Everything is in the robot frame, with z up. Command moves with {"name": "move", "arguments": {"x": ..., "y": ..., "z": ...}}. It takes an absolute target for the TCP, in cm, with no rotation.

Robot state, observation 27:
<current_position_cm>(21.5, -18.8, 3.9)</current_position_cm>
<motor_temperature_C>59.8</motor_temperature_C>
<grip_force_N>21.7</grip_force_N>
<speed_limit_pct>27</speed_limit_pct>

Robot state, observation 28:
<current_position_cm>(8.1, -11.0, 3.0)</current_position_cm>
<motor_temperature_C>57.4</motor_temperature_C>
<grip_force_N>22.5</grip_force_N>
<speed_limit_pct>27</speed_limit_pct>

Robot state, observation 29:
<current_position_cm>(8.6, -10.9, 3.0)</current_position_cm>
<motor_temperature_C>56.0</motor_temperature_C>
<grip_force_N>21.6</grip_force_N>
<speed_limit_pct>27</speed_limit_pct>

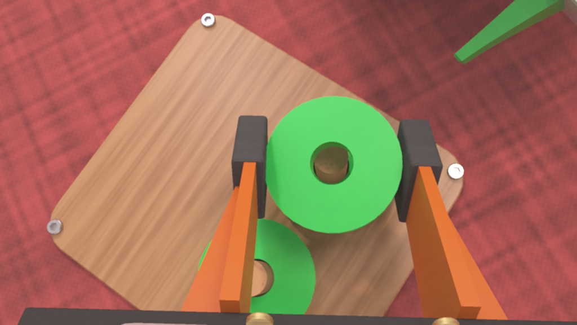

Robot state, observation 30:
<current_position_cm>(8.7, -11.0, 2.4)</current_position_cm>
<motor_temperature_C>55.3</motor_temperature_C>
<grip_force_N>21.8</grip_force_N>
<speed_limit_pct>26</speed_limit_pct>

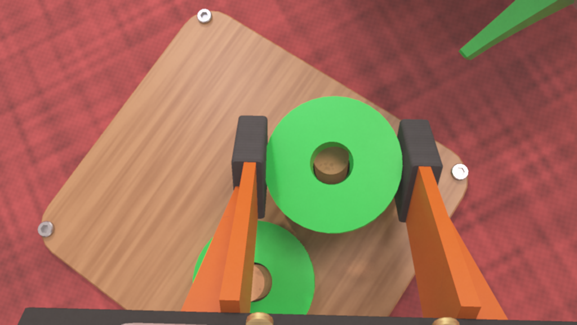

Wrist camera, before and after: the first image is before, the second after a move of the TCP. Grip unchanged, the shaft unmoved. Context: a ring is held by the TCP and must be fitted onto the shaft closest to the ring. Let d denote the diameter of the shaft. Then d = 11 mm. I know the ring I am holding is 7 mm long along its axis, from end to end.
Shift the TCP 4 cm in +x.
{"name": "move", "arguments": {"x": 12.7, "y": -11.0, "z": 2.4}}
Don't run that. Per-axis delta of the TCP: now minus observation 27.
(-12.8, 7.8, -1.5)
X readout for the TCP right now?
8.7 cm
